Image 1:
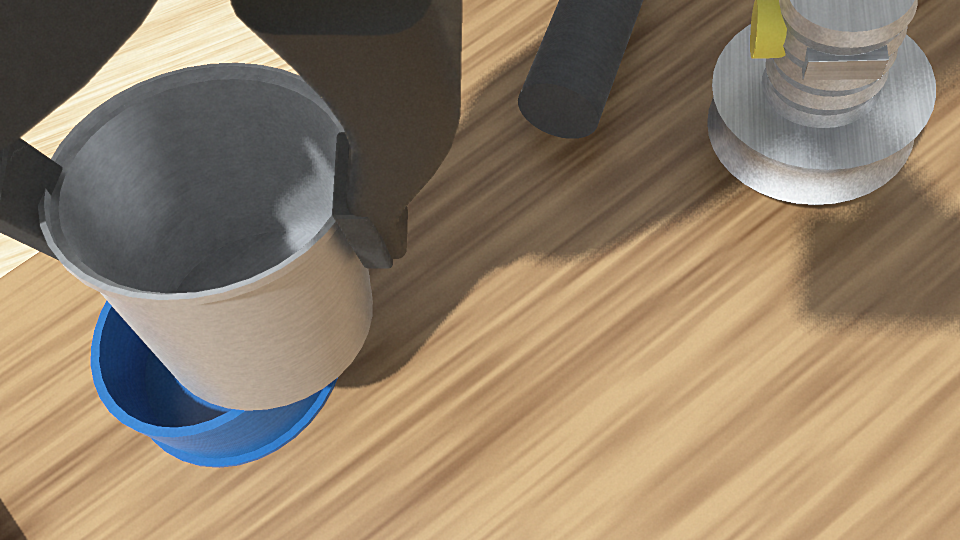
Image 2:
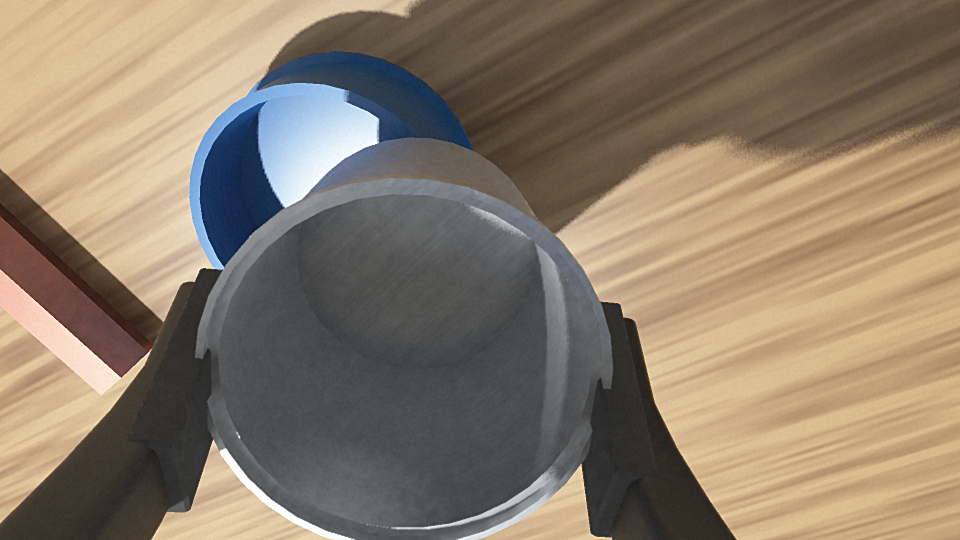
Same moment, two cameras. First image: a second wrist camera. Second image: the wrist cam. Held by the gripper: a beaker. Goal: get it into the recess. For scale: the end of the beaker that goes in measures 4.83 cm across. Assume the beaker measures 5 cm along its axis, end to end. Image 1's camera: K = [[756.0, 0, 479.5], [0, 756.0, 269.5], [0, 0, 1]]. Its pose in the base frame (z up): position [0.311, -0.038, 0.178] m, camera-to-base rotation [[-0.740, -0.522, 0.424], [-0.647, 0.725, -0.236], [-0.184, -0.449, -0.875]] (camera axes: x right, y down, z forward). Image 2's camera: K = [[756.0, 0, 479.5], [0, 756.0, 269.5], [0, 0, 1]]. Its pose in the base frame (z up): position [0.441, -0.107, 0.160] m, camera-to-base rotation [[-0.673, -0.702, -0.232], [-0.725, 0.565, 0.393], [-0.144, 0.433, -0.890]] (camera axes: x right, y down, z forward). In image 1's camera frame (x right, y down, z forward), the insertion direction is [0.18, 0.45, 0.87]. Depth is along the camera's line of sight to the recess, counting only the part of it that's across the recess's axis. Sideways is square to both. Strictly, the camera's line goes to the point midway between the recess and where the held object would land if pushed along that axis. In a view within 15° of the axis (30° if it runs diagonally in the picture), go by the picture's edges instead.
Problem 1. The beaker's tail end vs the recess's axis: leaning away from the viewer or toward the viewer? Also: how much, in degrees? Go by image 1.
Toward, 3 degrees
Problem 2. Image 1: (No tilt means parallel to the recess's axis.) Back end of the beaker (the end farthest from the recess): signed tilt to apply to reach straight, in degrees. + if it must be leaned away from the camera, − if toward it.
3°
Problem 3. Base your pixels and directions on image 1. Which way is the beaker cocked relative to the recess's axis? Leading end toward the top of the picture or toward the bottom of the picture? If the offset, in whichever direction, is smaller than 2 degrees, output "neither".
Down
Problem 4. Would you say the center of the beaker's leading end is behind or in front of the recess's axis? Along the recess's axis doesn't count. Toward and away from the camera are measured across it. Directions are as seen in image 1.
In front
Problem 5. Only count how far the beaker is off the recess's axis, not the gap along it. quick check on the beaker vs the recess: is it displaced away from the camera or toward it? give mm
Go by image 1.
toward the camera, 18.5 mm
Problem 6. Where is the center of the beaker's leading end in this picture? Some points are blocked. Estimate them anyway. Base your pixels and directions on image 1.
(268, 313)
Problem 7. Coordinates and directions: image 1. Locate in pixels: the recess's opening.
(196, 323)
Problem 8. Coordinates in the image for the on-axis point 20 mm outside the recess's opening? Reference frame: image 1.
(150, 289)
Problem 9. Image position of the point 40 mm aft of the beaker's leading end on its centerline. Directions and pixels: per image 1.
(218, 203)
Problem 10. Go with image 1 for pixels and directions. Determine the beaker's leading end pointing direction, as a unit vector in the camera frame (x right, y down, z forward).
[0.00, 0.57, 0.82]
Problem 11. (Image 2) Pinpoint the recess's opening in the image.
(319, 220)
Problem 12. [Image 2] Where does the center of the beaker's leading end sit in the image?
(417, 260)
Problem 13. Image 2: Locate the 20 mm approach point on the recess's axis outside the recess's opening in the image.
(283, 262)
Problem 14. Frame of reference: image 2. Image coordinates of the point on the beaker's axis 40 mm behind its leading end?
(409, 349)
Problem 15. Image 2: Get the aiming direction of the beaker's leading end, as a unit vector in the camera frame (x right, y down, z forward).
[-0.05, -0.34, 0.94]
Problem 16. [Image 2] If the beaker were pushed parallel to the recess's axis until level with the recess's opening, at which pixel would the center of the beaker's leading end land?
(424, 246)
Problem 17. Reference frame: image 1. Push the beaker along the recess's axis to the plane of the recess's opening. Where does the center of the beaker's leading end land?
(280, 324)
